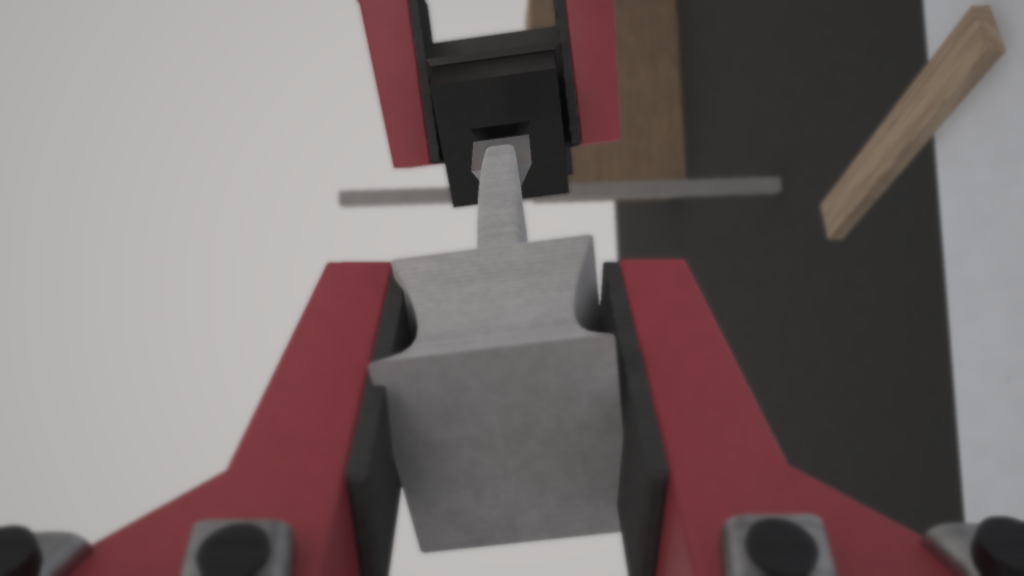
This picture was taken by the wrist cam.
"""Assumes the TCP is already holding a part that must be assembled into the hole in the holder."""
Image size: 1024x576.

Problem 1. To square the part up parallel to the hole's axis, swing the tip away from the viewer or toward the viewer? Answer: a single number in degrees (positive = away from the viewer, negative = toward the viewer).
0

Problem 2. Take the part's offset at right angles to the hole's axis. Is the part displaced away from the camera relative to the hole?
No

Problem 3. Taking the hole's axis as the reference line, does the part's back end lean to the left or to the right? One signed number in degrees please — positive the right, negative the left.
0

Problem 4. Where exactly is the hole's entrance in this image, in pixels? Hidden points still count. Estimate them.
(502, 141)

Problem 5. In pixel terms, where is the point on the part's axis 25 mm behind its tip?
(504, 219)

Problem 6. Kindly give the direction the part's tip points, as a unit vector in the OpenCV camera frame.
[-0.02, -0.52, 0.85]

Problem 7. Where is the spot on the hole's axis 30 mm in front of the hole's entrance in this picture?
(502, 214)

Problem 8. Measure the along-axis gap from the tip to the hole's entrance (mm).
11.6

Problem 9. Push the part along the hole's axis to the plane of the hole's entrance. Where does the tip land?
(503, 128)
